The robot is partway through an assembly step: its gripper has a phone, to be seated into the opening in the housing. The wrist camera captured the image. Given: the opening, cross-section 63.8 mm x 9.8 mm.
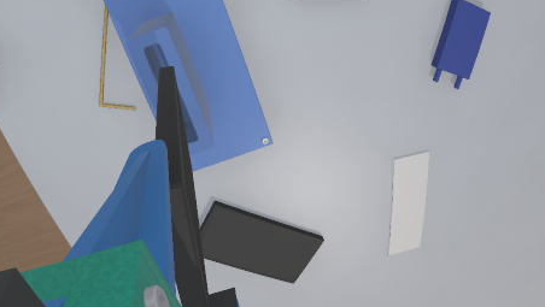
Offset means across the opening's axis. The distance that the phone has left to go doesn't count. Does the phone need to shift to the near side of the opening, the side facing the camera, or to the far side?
near
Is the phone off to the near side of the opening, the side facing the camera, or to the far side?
far
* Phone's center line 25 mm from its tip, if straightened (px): (174,140)
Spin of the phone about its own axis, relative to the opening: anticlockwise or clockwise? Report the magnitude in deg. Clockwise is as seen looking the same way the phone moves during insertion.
Clockwise, 12°
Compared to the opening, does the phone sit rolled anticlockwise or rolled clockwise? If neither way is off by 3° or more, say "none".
Clockwise
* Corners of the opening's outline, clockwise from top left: (142,49), (158,42), (199,140), (184,145)
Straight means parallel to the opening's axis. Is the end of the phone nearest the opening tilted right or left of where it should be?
left
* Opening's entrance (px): (171,96)
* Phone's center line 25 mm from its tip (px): (177,141)
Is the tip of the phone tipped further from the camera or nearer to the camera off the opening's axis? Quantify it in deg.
0°
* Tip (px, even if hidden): (176,121)
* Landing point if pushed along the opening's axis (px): (177,107)
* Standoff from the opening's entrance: 23.8 mm
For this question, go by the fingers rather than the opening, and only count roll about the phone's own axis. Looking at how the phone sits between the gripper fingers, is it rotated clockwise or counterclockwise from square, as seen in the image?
Clockwise
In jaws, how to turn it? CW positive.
-12°
